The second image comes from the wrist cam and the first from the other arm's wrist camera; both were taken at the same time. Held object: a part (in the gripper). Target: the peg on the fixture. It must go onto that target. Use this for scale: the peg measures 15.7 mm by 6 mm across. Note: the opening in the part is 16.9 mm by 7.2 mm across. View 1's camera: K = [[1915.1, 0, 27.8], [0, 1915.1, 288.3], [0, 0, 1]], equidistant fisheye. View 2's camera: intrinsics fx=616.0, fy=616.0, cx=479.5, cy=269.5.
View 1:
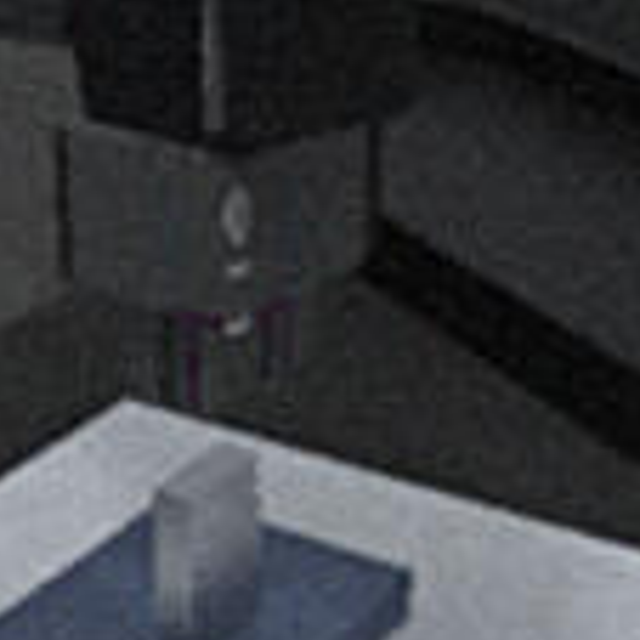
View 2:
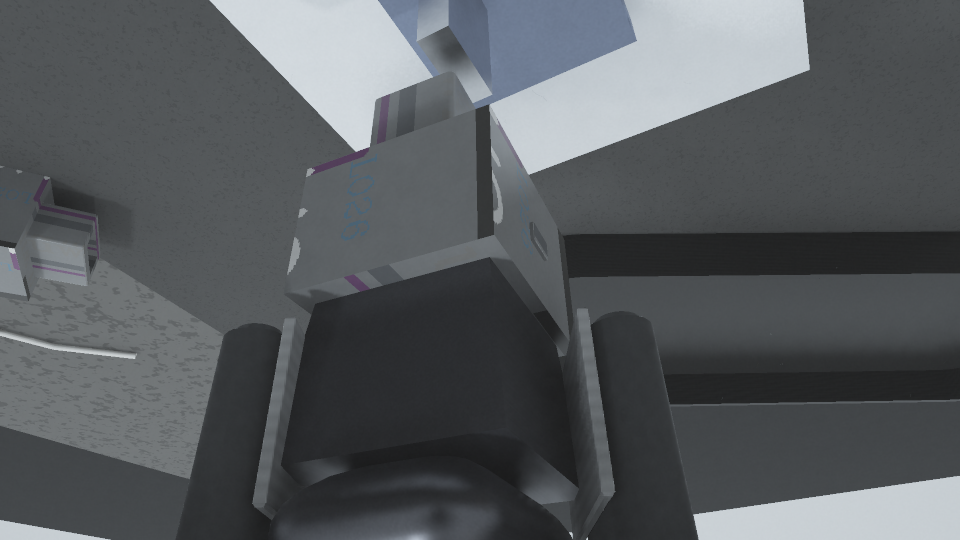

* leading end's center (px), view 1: (222, 370)
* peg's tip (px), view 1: (206, 470)
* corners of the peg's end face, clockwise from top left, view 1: (153, 489), (221, 440), (258, 451), (191, 501)
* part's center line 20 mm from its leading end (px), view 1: (221, 223)
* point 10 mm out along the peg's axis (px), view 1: (205, 401)
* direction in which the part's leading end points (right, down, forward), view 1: [0.05, 0.91, 0.40]
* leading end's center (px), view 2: (447, 137)
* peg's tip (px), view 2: (456, 69)
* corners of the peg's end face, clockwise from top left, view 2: (416, 41), (448, 25), (492, 94), (463, 107)
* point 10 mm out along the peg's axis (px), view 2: (456, 108)
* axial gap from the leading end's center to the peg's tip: 14.7 mm
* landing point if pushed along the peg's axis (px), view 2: (447, 77)
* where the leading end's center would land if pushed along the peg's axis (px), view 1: (224, 472)
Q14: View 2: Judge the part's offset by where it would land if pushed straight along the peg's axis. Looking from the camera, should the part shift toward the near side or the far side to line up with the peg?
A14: Near side
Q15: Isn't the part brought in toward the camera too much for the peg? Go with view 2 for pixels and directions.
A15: No
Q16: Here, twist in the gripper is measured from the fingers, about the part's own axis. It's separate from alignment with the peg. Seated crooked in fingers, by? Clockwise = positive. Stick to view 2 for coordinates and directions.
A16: -23.0°
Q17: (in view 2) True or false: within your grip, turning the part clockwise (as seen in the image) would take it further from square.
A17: False
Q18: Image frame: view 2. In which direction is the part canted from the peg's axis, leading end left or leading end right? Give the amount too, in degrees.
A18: 0.7° right
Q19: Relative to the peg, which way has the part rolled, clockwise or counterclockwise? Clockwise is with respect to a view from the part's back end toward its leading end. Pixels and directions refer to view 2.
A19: clockwise
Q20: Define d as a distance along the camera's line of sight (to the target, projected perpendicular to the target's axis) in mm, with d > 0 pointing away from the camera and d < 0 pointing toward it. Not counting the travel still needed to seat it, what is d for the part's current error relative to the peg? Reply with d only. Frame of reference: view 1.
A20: -0.6
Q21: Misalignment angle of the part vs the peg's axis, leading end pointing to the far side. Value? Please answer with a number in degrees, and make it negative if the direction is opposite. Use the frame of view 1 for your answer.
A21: 0.4
